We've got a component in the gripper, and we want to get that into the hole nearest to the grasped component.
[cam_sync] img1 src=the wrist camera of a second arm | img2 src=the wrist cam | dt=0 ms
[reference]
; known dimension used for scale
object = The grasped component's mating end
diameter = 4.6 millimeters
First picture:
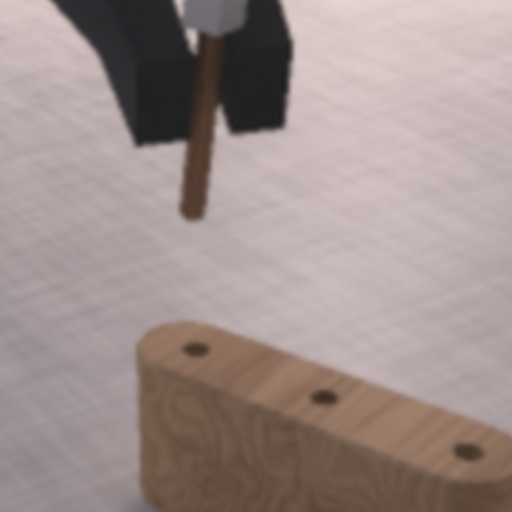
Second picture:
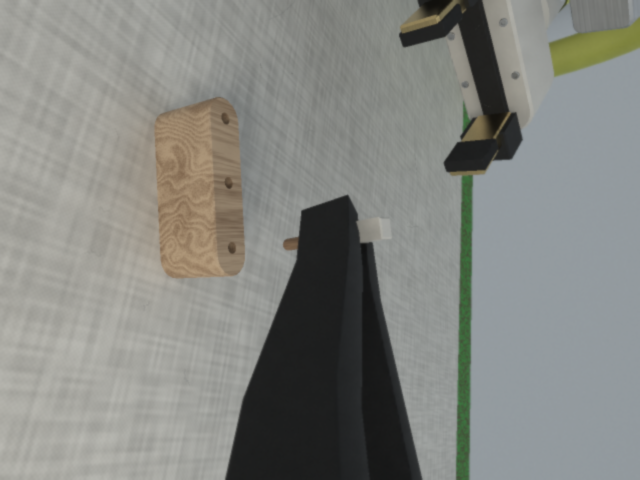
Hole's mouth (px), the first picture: (196, 349)
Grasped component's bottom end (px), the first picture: (191, 220)
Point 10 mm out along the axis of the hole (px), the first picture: (196, 300)
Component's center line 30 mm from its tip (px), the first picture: (209, 50)
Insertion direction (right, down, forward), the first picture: [0.05, 0.87, 0.49]
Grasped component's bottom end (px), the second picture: (284, 245)
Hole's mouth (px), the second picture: (232, 247)
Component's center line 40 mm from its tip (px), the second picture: (377, 229)
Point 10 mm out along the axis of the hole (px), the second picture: (251, 246)
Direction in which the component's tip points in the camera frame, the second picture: [-0.81, 0.14, 0.57]
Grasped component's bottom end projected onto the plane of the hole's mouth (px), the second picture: (232, 249)
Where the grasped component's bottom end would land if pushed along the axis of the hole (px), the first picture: (192, 349)
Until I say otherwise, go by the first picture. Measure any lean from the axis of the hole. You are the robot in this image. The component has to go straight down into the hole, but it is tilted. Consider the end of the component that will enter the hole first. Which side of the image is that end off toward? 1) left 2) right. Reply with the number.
1
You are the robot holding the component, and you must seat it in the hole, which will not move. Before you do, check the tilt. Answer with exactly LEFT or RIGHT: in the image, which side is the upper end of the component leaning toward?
RIGHT
